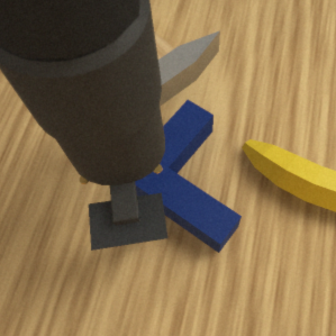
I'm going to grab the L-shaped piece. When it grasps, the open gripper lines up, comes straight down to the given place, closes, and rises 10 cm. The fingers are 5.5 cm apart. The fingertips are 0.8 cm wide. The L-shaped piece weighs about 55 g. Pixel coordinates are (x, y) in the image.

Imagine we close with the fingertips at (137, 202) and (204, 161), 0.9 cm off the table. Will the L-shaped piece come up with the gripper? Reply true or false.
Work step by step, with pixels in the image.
Way in: clear.
The fingers overlap it by 1.1 cm from their tips.
Width at the pads: 2.9 cm
Once gripped, the pads press on it about 15° from head-on.
Weight: about 55 g
Center of mass: (179, 176), 1.7 cm horizontally from the middle of where it's gripped
The pads can hold that.
Answer: true
